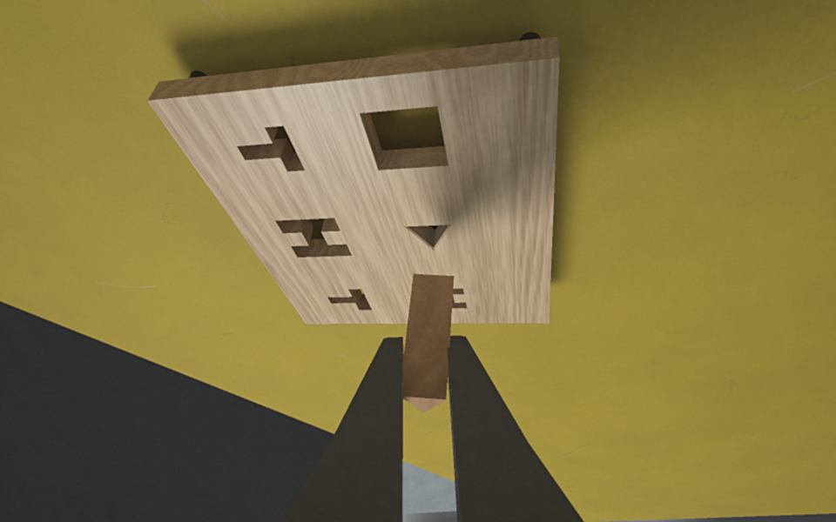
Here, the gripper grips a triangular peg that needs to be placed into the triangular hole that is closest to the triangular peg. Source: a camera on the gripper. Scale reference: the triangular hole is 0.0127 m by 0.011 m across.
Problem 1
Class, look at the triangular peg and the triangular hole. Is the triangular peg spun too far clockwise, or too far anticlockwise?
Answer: clockwise
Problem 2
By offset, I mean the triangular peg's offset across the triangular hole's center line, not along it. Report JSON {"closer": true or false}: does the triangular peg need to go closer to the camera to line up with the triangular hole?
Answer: {"closer": true}
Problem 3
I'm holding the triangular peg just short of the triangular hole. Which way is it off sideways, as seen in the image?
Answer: Right.
